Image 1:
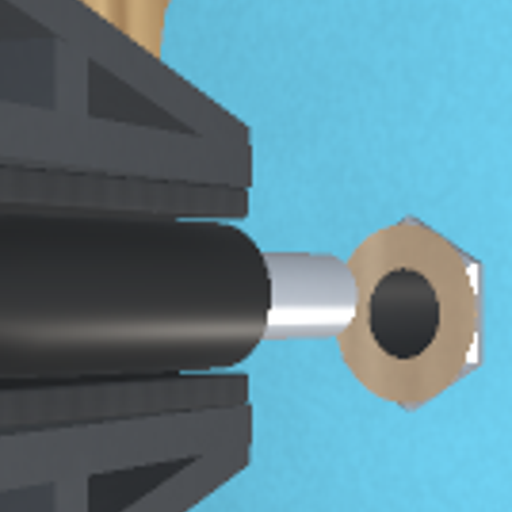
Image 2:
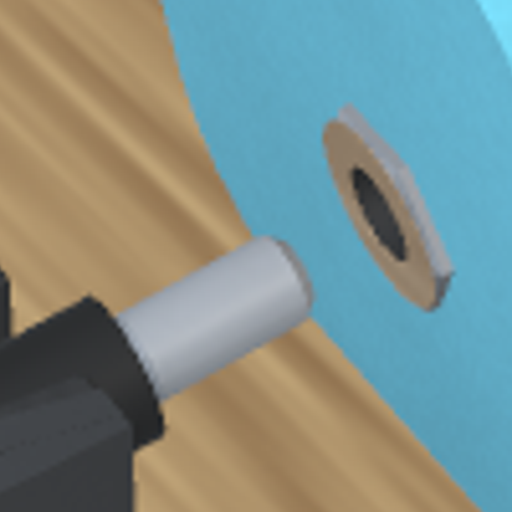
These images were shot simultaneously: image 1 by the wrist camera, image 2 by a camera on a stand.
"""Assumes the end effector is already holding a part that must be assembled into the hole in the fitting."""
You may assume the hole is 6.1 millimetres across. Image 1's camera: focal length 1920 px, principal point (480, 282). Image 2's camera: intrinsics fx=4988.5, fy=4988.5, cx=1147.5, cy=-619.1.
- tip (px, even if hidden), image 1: (332, 295)
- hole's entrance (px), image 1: (403, 313)
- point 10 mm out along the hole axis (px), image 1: (306, 314)
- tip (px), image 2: (296, 270)
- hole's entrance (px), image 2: (379, 214)
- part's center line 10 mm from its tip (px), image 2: (140, 357)
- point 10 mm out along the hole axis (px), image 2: (224, 300)
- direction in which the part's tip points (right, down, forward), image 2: [0.79, -0.41, 0.45]
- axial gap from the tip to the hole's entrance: 5.1 mm
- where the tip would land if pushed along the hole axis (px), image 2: (374, 227)
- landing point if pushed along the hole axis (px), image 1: (380, 295)
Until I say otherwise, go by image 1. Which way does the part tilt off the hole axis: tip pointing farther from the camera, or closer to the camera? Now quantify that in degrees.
0°
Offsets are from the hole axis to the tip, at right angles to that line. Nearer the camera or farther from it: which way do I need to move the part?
Nearer the camera.
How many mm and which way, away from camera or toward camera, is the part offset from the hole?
2.0 mm away from the camera.
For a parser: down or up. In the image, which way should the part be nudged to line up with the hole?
down
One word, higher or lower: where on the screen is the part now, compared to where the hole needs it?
higher
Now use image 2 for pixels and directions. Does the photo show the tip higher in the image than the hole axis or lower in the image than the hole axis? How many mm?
0.5 mm lower
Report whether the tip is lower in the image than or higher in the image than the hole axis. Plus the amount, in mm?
0.5 mm lower
